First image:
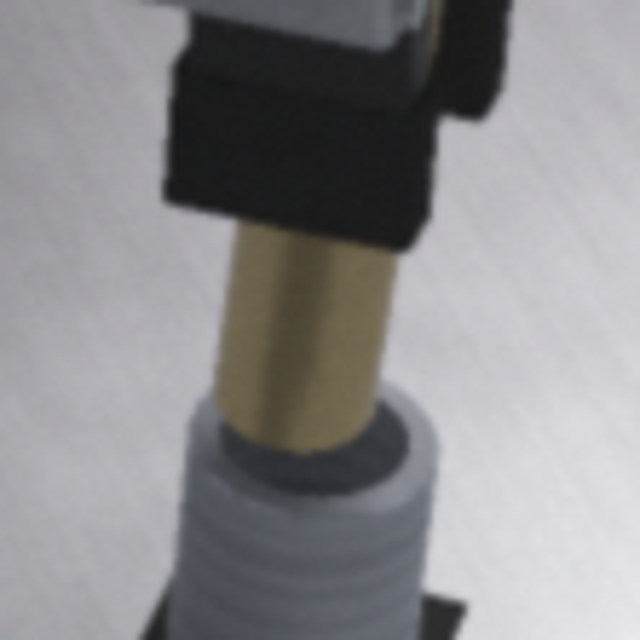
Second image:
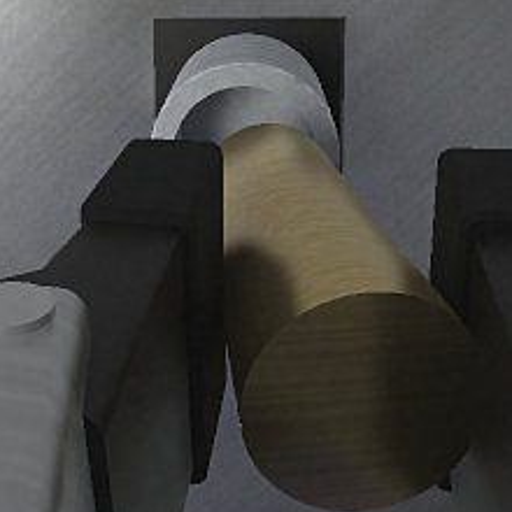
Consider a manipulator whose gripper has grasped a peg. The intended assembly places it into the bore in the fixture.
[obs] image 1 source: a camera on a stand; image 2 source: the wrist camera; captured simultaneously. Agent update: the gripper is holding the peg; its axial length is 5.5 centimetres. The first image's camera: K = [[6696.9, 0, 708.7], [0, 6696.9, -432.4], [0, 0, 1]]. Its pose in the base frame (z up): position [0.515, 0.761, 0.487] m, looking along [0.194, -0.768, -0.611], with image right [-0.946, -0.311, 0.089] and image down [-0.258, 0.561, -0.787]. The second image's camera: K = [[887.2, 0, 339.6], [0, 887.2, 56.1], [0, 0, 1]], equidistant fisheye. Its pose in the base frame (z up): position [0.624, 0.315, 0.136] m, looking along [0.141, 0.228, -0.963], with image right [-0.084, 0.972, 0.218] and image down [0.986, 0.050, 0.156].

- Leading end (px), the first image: (294, 392)
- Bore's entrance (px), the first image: (314, 436)
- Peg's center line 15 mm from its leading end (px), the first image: (311, 276)
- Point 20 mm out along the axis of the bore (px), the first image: (333, 268)
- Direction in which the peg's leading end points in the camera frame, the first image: [-0.15, 0.79, 0.59]
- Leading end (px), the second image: (267, 187)
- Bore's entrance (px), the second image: (244, 157)
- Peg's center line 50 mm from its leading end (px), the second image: (352, 374)
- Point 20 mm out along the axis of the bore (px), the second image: (241, 209)
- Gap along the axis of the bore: 7 mm
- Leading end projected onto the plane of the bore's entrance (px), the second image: (267, 171)
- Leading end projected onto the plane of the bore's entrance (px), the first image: (287, 449)
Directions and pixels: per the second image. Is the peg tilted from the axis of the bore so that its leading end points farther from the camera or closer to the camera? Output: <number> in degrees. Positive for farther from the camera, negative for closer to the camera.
3
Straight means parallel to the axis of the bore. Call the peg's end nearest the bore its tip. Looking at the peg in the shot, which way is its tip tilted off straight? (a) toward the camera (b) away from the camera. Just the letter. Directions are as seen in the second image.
b
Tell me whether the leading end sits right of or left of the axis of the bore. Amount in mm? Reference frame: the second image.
Right, 3 mm
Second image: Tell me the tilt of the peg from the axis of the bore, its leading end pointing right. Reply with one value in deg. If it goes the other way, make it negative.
-6
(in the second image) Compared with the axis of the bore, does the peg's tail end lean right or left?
Right
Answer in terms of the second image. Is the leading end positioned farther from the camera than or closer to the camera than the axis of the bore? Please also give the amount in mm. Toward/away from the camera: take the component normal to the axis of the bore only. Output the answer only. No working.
Farther, 2 mm
